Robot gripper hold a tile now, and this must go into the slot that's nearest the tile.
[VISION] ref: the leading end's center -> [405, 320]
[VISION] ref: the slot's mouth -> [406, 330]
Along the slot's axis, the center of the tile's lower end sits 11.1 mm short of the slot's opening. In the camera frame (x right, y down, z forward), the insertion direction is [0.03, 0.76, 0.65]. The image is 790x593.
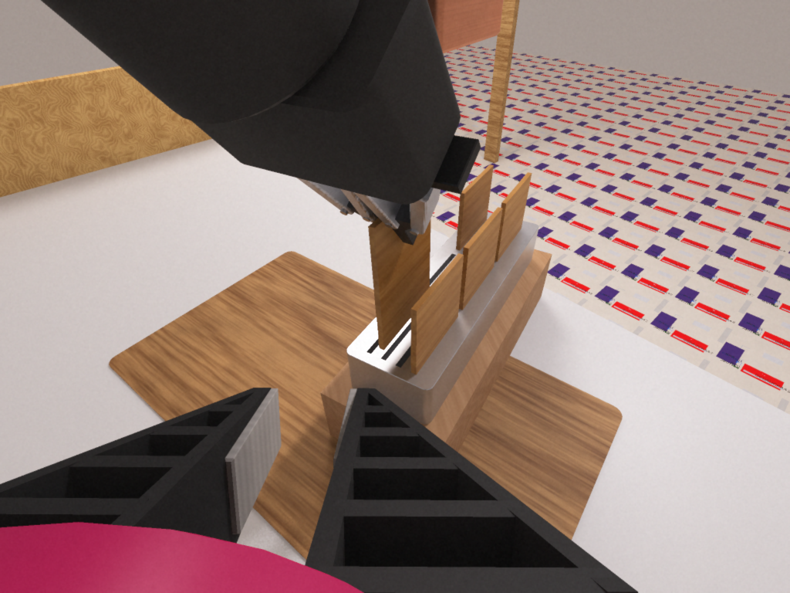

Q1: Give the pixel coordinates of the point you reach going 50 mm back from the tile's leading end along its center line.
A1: [404, 262]
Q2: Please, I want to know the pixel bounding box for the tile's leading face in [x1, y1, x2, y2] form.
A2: [379, 293, 429, 350]
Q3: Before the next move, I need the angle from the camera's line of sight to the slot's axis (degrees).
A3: 45°
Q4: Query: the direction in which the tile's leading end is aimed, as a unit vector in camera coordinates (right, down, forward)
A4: [0.04, 0.76, 0.65]
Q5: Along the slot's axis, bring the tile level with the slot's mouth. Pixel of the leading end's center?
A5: [406, 331]
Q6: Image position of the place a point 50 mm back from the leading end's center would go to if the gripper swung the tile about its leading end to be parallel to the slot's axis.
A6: [404, 262]
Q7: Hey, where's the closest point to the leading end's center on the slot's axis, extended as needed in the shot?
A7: [406, 319]
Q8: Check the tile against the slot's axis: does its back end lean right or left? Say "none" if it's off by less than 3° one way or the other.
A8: none
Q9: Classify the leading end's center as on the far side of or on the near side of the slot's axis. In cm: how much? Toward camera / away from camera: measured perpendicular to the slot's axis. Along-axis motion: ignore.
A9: Near side, 0.11 cm
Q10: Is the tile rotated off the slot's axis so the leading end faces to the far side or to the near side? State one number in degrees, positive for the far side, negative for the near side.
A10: 0
